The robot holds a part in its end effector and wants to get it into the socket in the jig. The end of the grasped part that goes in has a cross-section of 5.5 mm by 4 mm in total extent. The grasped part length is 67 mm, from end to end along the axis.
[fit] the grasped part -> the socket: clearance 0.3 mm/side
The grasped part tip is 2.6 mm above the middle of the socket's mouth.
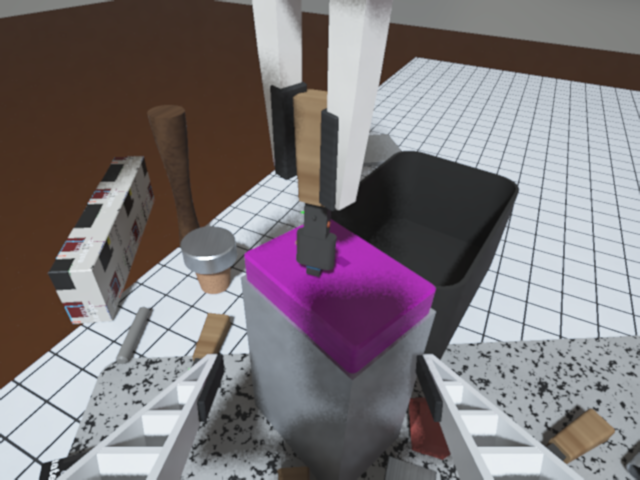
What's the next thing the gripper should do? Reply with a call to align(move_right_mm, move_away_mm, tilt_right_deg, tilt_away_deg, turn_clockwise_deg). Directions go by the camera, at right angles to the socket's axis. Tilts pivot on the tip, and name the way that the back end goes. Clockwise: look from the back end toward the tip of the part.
align(10.8, 10.4, -1, -4, 28)

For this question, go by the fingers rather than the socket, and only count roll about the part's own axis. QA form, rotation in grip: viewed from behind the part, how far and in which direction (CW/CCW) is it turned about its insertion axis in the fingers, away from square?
28° CCW
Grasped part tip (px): (314, 272)
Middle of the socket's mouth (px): (342, 261)
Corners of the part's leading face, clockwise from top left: (309, 267), (322, 271), (319, 277), (306, 273)
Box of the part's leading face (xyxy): [306, 267, 322, 277]
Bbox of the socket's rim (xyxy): [333, 255, 351, 267]
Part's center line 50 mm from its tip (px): (320, 149)
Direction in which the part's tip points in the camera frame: [-0.05, 0.83, 0.56]
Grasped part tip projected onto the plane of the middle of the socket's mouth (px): (314, 277)
